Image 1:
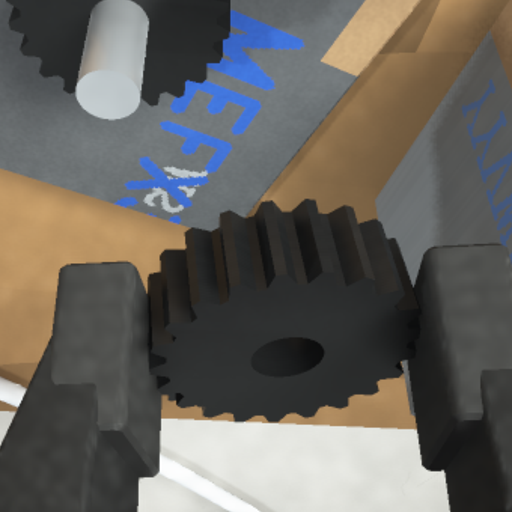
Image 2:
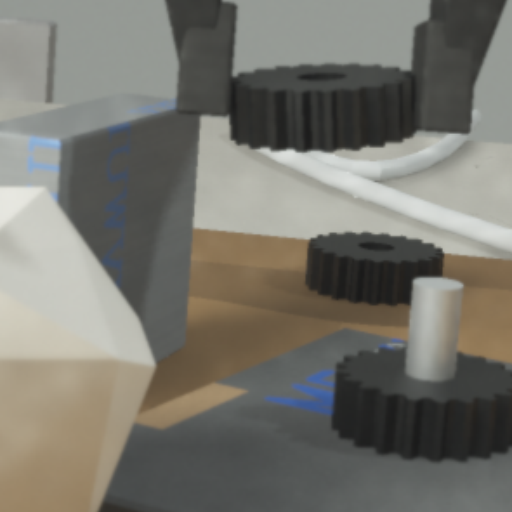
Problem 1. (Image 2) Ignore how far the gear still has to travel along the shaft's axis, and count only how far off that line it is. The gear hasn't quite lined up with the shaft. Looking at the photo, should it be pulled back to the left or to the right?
It should be pulled back to the right.
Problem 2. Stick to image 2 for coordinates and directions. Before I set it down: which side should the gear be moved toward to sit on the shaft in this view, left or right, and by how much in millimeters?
Right, 20 millimeters
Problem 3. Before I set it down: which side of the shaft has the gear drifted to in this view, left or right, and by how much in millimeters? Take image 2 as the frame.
Left, 20 millimeters
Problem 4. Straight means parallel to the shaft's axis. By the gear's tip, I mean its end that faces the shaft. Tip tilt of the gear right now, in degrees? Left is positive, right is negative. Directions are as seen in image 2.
-6°
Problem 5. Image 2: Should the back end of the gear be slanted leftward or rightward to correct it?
It should be slanted rightward.
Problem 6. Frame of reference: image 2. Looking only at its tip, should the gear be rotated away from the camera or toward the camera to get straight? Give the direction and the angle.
Toward the camera, 2°
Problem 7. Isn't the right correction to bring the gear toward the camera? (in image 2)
Yes
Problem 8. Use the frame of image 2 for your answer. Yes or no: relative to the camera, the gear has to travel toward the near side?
Yes
